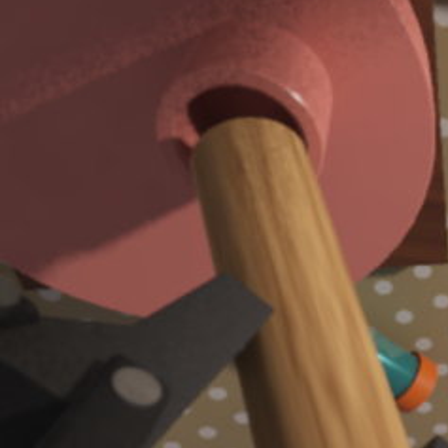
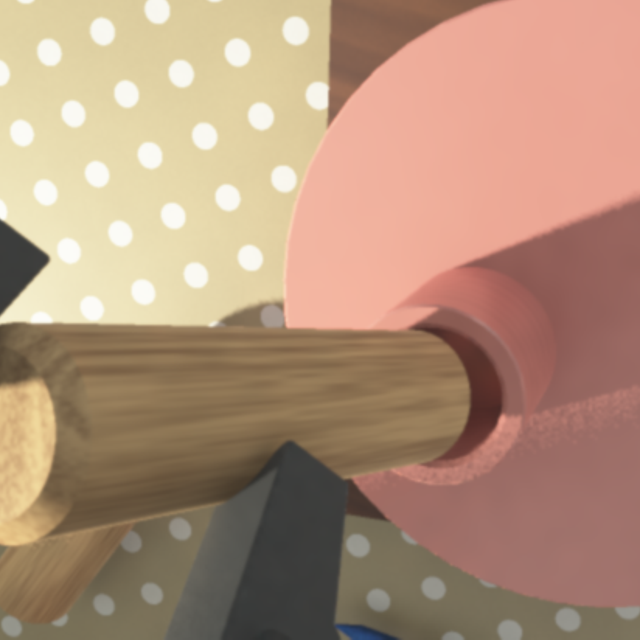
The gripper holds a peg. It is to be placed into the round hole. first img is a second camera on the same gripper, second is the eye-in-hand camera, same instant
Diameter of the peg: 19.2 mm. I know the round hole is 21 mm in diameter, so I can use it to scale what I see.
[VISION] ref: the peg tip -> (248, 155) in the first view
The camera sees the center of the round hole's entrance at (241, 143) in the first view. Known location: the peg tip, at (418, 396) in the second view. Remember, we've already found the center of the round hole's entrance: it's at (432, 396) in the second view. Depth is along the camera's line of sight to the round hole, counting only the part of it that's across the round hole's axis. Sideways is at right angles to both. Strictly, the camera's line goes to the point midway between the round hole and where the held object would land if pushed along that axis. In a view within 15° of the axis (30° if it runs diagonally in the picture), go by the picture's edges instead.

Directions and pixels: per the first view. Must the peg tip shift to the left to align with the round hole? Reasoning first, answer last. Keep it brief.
Tip at (248, 155), round hole at (241, 143)
Gap along the axis ≈ 2.8 mm
Pushed straight in, it lands at (251, 148)
Its miss has a component of 10.4 px to the right
Scale that way ≈ 6.17 px/mm
Offset = 10.4 / 6.17 = 1.7 mm
Answer: yes
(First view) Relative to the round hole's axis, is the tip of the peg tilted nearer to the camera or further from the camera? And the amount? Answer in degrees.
7° nearer
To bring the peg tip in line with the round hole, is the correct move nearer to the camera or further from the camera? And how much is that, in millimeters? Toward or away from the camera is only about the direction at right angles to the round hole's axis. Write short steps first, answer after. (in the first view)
The first view: tip at (248, 155), round hole at (241, 143)
The second view: tip at (418, 396), round hole at (432, 396)
Let g be the gap along the axis, d the offset away from the first view's camera, and s the offset to the right in the first view
s ≈ 1.7 mm
In the first view it looks 1.4 mm out along the axis: 0.47 g + 0.88 d - 0.01 s = 1.4
In the second view it looks 1.3 mm out along the axis: 0.43 g - 0.89 d + 0.13 s = 1.3
Solving: g = 2.8 mm, d = 0.1 mm
Answer: 0.1 mm nearer
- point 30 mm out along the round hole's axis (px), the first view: (211, 231)
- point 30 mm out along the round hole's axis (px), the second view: (362, 478)
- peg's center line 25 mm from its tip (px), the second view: (317, 405)
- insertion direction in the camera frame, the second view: [0.19, -0.21, 0.96]
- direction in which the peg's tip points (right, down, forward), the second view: [0.41, 0.07, 0.91]
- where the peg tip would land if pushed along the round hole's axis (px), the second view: (423, 389)
